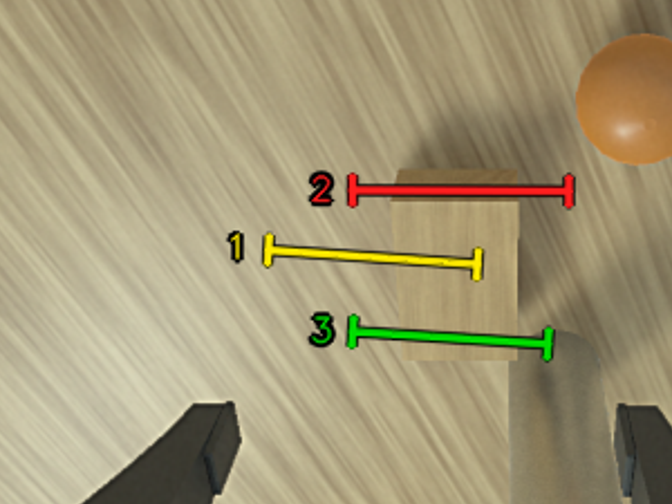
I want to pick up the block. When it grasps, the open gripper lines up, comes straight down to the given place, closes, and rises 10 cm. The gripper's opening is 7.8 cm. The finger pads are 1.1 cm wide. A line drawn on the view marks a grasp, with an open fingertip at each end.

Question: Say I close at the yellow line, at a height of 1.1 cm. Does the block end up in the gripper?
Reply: No.
